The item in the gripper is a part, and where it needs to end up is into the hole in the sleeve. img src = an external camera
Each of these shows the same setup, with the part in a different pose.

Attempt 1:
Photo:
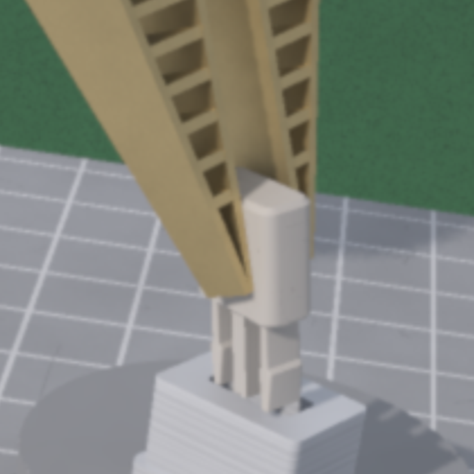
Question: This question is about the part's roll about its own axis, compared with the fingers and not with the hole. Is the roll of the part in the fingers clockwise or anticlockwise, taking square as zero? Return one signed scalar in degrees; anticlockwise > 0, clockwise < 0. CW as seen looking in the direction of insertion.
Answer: -15
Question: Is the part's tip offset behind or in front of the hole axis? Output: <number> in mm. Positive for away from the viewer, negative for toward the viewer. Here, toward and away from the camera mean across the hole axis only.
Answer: -3.0
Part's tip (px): (256, 391)
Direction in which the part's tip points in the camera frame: [0.06, 0.83, 0.56]
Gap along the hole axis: 1.4 mm

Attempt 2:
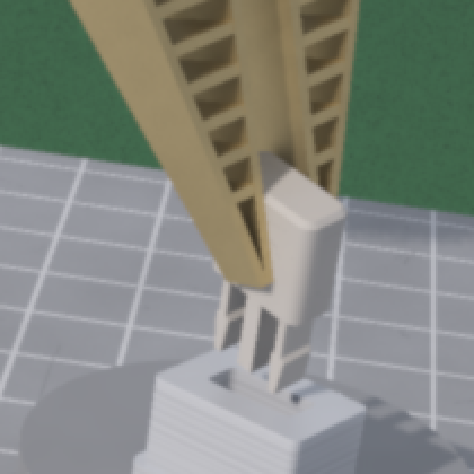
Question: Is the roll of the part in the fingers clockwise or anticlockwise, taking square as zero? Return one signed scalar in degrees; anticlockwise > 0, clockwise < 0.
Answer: 0
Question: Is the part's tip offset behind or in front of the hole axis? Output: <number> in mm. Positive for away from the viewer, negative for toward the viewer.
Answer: 2.0
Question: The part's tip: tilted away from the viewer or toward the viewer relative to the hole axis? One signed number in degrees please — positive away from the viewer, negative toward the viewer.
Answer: 15
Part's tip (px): (258, 362)
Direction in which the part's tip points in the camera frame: [-0.07, 0.66, 0.75]
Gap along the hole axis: 4.7 mm

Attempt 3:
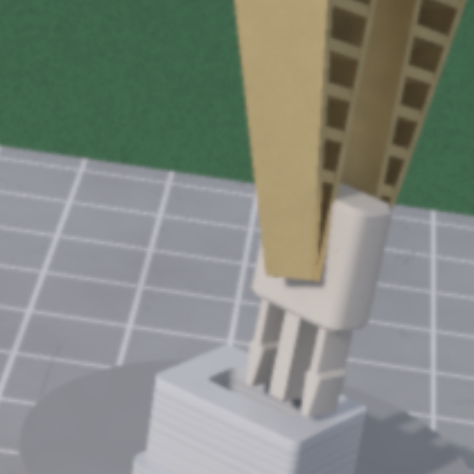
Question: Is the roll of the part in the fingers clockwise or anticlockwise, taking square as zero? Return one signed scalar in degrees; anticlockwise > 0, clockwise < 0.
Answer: -11
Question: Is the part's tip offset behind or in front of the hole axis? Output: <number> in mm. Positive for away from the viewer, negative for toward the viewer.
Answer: -3.3
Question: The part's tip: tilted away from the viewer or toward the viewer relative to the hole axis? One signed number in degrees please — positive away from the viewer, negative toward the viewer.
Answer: -5
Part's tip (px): (289, 396)
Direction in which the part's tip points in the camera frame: [-0.15, 0.86, 0.49]
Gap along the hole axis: 1.4 mm
